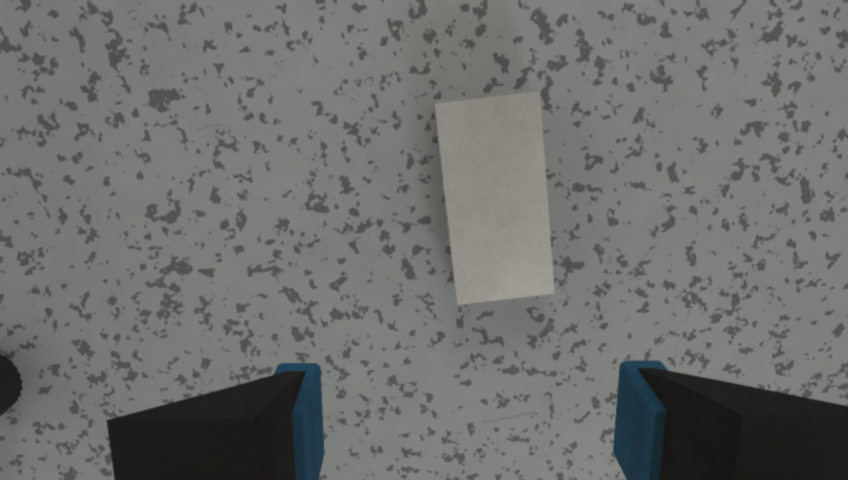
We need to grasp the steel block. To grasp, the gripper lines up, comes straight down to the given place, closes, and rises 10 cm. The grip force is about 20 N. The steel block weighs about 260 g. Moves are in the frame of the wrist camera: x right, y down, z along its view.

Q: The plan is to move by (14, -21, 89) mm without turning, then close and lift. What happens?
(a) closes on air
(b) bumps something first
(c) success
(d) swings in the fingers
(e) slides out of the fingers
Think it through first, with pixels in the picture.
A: Open fingertips: (408, 278) and (583, 277)
Their height above the table: 10 mm
Way in: clear.
The fingers overlap it by 8 mm from their tips.
Width at the pads: 31 mm
Once gripped, the pads press on it head-on.
Weight: about 260 g
Center of mass: (493, 196), 26 mm horizontally from the middle of where it's gripped
The pads can hold that.
Answer: c
